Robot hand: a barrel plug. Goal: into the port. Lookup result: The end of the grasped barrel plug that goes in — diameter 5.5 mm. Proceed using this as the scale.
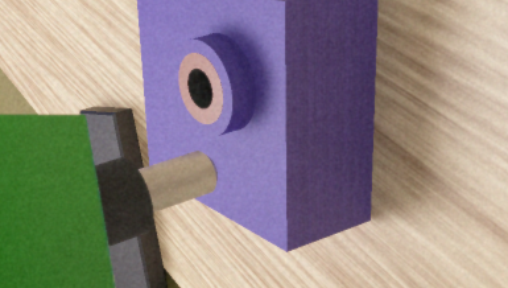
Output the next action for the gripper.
Shift the barrel plug 10.8 mm up in the image and 13.3 mm away from the camera. Then slide it straight in.
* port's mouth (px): (200, 88)
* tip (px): (208, 170)
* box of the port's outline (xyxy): [187, 68, 213, 108]
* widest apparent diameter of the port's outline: 42 px
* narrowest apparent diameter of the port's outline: 24 px
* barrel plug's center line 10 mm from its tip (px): (139, 193)
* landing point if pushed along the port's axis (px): (279, 147)
